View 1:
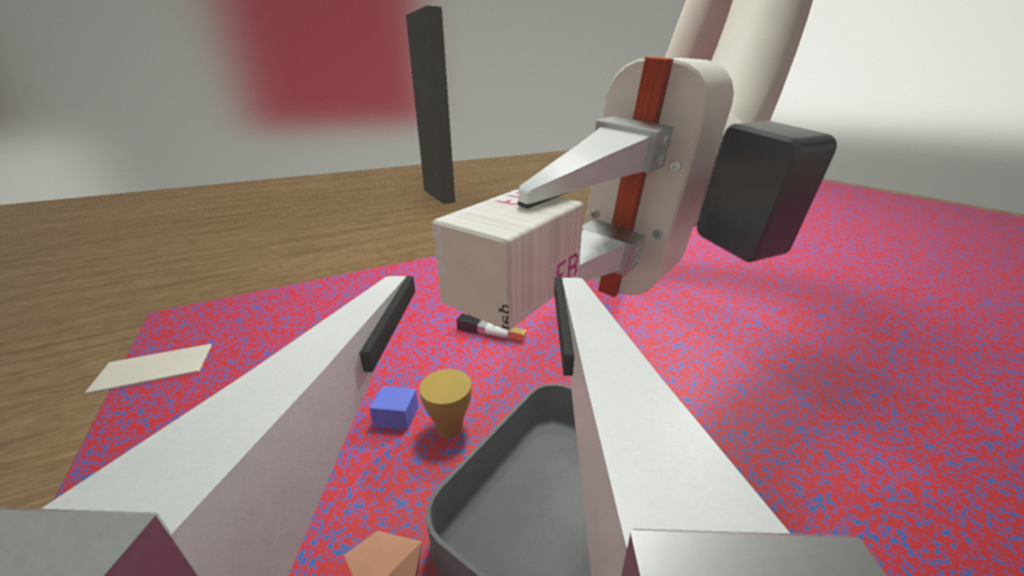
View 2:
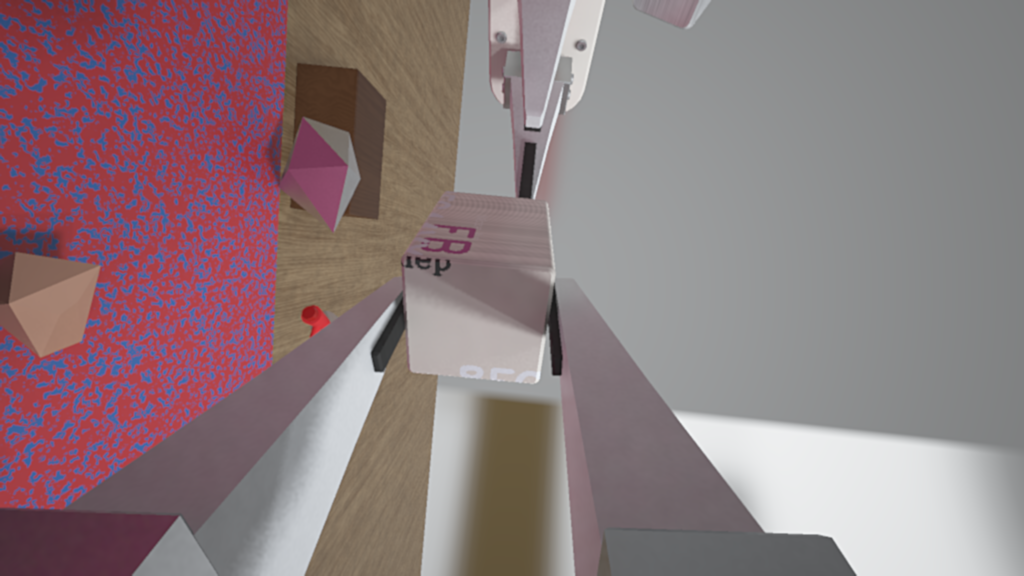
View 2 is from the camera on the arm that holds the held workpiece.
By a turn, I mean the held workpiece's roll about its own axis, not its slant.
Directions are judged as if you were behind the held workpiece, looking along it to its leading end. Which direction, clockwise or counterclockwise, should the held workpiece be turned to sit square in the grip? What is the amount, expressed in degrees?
Counterclockwise, 5 degrees
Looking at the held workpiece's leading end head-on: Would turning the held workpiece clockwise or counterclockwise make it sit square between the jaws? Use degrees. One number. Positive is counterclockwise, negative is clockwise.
-5
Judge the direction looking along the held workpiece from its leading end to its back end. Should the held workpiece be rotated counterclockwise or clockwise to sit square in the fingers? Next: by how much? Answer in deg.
Clockwise, 5 degrees
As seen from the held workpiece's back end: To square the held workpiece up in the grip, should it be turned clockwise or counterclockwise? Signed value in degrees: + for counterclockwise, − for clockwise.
5
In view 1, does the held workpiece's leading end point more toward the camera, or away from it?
Toward
